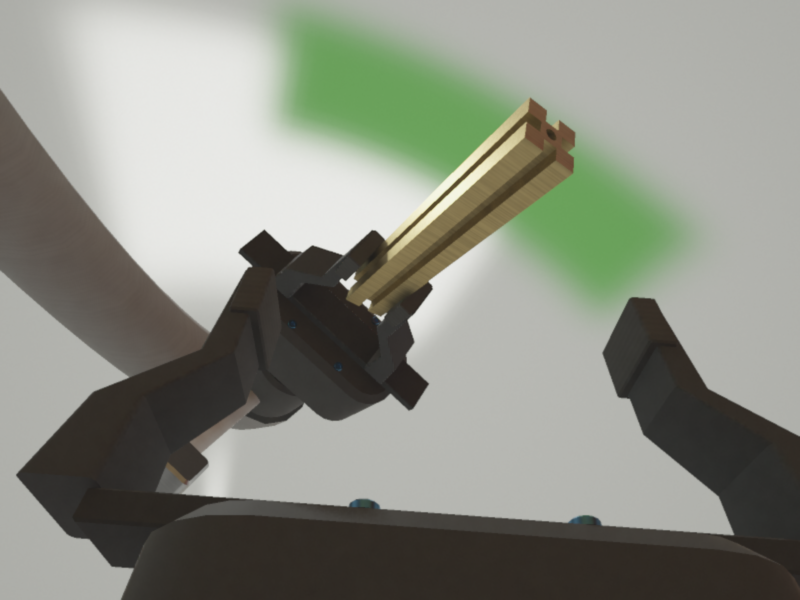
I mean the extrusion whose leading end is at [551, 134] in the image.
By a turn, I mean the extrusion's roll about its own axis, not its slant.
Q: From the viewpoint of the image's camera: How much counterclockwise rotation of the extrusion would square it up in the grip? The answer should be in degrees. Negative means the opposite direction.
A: -20
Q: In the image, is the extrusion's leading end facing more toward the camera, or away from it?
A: toward
